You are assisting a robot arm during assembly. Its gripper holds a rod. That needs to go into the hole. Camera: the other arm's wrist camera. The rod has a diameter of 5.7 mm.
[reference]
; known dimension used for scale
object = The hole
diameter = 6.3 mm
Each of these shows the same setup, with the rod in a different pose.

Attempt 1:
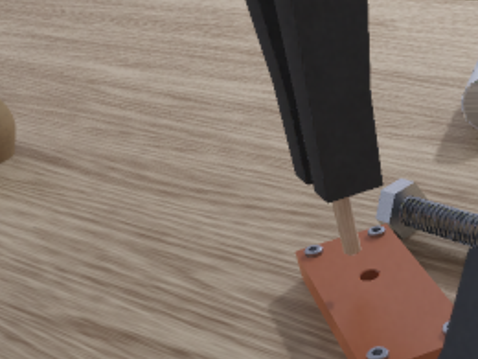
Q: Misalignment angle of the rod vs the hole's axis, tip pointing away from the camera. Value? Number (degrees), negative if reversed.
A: 0
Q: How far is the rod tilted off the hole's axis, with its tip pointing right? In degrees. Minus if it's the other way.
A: 0
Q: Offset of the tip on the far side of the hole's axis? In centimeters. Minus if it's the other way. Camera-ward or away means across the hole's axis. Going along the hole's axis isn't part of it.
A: -0.10
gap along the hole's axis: 0.98 cm

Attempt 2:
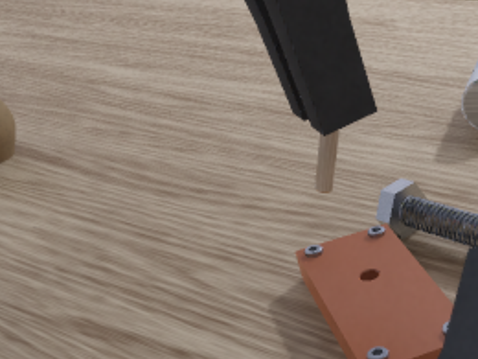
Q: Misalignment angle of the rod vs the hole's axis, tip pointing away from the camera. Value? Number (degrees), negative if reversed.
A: -6
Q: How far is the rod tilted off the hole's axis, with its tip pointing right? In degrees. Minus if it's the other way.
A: -19
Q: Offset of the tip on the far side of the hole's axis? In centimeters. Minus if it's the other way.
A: 0.87
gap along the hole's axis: 2.77 cm

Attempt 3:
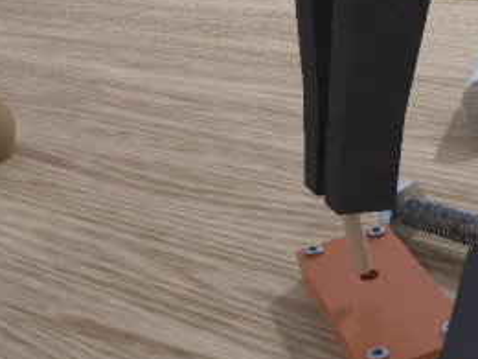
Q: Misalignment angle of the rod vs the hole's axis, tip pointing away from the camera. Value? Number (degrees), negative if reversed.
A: -3
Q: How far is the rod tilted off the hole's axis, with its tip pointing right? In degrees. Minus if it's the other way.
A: 0
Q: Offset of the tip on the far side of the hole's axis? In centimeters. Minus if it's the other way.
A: -0.92
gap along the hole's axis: 0.70 cm
